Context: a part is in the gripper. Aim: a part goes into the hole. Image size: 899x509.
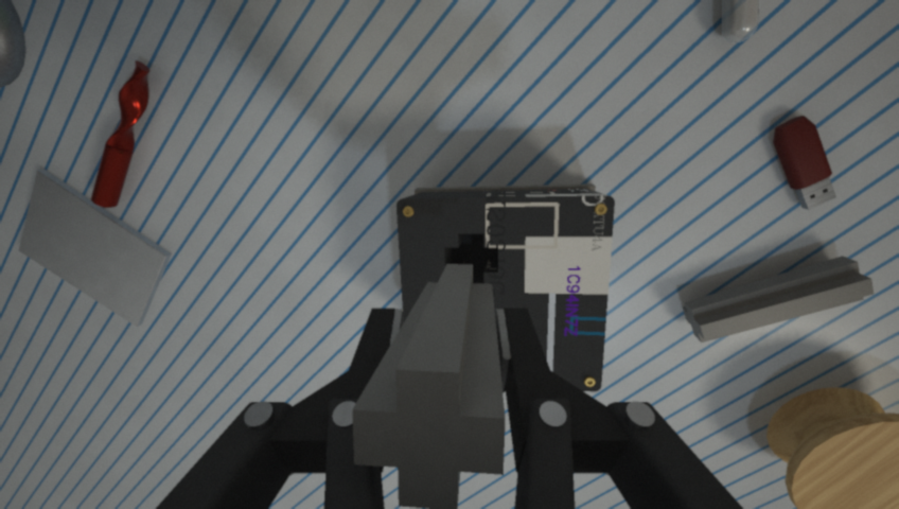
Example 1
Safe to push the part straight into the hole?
No. Tilt the part's rear end 5 degrees away from the camera, pivoting on its tip. Then slide it straight in.
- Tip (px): [459, 295]
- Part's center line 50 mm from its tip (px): [444, 365]
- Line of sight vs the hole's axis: 15 degrees
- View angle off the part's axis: 16 degrees
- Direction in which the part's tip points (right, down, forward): [0.09, -0.17, 0.98]
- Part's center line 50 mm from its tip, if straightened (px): [430, 379]
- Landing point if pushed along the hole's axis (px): [471, 261]
